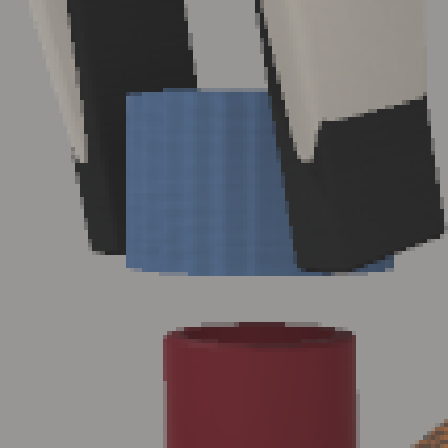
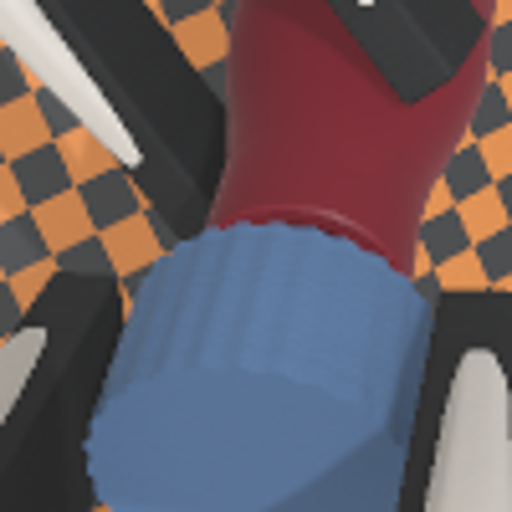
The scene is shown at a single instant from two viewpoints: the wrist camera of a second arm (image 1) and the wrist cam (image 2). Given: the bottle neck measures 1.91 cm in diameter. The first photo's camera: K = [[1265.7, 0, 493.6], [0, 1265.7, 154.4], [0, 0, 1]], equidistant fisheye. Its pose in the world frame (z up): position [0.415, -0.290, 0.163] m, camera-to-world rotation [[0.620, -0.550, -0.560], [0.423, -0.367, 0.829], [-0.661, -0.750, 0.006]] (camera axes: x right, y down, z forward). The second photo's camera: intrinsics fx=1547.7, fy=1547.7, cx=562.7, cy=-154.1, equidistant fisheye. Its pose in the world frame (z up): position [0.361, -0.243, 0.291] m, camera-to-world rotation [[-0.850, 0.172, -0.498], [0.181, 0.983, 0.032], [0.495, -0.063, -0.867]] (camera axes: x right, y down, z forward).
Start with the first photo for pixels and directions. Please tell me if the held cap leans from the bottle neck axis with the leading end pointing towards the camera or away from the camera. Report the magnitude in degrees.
0.0 deg
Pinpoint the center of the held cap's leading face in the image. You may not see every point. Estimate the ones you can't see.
[259, 266]
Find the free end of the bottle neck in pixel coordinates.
[259, 333]
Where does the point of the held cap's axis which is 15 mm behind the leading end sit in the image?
[260, 113]
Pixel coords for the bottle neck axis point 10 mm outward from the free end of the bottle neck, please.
[259, 231]
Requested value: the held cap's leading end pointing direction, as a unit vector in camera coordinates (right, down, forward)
[0.00, 1.00, -0.02]
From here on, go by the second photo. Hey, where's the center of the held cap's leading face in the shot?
[287, 343]
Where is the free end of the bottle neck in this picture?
[299, 291]
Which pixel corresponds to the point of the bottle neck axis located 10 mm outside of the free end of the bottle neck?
[281, 371]
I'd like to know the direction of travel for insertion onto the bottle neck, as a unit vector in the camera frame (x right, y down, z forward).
[0.02, -0.42, 0.91]
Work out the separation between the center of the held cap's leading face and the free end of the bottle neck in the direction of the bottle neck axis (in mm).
6.6 mm
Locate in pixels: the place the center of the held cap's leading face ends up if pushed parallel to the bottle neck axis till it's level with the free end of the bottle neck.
[299, 291]
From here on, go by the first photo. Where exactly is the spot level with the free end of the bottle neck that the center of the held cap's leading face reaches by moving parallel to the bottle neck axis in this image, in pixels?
[259, 333]
